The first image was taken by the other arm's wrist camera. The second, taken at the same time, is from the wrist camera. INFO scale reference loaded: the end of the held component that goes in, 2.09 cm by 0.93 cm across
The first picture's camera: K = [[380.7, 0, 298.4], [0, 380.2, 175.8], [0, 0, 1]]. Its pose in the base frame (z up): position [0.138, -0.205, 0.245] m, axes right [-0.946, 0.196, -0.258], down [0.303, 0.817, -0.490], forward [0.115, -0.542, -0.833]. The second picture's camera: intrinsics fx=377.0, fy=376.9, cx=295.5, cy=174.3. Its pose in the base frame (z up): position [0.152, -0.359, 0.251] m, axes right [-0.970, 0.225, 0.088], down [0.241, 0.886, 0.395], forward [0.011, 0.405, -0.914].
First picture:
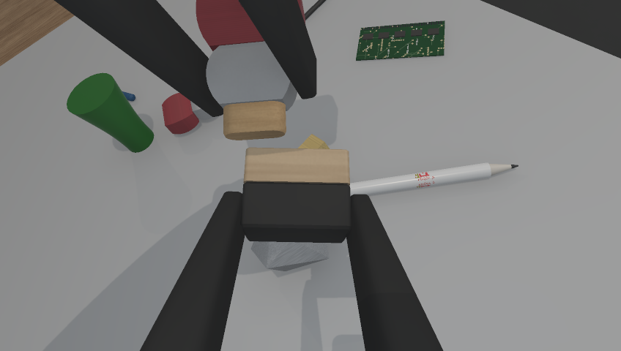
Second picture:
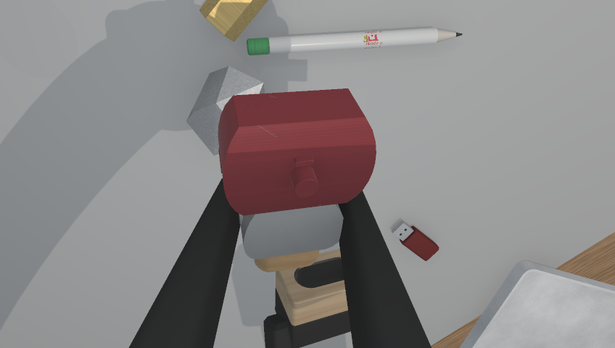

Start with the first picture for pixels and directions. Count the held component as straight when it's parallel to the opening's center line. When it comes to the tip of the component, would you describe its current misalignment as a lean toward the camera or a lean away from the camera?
Away

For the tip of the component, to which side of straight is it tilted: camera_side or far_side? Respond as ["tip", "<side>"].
["tip", "far_side"]

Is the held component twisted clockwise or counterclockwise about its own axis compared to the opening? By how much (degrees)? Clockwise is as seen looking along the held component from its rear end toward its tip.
Clockwise, 8°

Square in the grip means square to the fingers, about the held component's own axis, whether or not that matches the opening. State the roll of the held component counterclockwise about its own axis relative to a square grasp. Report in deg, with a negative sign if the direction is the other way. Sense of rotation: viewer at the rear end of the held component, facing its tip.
14

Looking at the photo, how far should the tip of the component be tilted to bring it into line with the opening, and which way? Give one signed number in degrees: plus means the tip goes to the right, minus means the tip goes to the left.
-4°

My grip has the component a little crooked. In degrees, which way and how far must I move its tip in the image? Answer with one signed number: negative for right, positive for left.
4°

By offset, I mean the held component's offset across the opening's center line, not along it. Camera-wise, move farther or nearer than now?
Nearer

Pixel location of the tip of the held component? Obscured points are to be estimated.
(254, 135)

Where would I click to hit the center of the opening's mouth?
(297, 161)

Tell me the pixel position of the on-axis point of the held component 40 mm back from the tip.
(253, 24)

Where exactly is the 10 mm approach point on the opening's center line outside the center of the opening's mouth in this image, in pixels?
(297, 133)

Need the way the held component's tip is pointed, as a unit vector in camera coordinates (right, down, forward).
[0.04, 0.98, -0.18]

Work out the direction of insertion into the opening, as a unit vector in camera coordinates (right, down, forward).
[-0.02, 0.93, -0.38]

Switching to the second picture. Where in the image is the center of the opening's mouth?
(325, 271)

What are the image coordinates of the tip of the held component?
(286, 257)

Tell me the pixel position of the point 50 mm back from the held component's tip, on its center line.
(296, 132)

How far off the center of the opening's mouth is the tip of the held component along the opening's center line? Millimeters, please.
10 mm

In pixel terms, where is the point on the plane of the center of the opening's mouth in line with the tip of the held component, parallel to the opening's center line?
(285, 278)

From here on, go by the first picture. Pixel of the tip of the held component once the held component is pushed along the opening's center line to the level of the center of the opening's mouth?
(253, 161)
